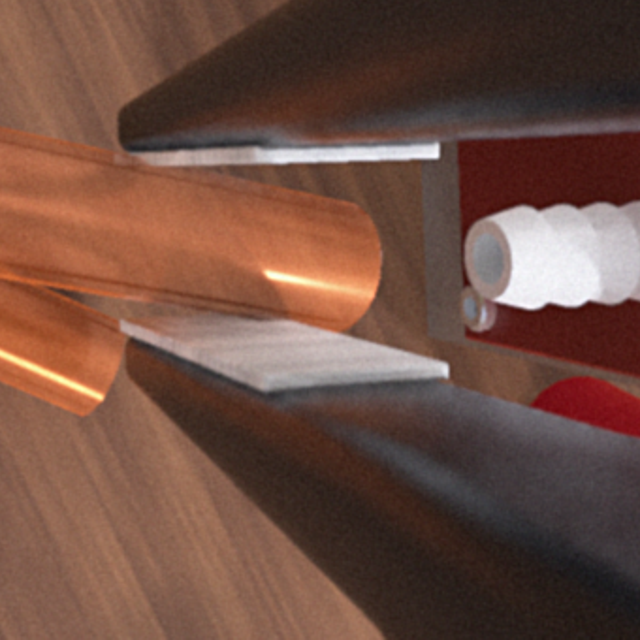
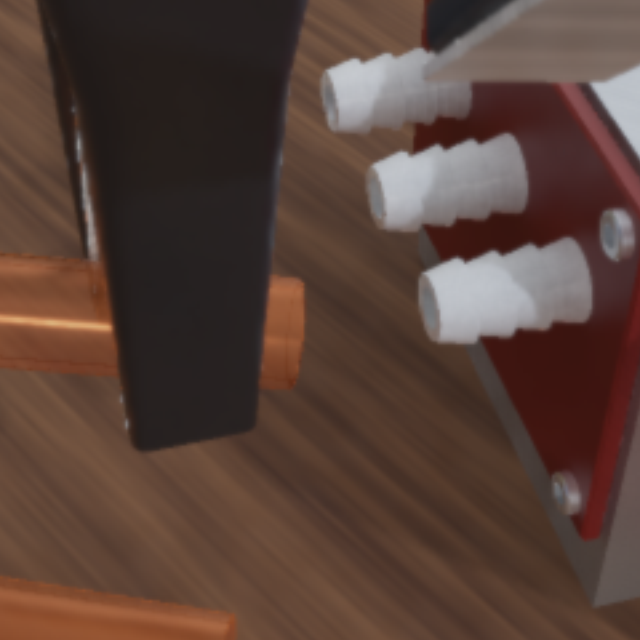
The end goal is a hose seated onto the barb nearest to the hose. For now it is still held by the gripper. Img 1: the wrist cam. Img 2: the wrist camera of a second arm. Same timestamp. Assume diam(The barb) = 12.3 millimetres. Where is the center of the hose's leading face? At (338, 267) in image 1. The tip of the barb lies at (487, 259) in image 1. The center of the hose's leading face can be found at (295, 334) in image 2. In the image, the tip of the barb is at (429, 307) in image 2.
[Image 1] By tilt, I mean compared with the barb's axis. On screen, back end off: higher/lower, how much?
Higher, 11°
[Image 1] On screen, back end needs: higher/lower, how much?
Lower, 11°
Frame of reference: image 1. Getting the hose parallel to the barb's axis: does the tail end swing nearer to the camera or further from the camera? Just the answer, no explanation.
Further
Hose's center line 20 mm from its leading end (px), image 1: (189, 238)
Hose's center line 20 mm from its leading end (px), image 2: (148, 322)
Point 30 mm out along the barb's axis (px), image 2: (218, 348)
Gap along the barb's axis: 19.3 mm
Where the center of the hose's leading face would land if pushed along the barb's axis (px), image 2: (429, 308)
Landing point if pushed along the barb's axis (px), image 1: (487, 260)
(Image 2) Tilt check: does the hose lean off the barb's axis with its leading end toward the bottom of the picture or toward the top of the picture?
Down
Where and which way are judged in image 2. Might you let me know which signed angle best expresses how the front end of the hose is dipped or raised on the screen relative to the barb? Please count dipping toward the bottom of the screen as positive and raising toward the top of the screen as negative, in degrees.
+15°
